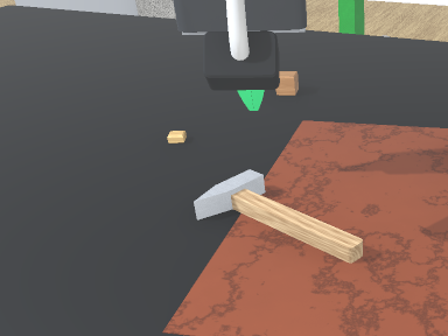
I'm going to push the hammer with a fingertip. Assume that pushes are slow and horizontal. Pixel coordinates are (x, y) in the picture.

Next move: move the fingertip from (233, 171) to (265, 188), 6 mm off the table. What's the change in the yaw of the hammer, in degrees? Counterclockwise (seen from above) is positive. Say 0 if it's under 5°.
-33
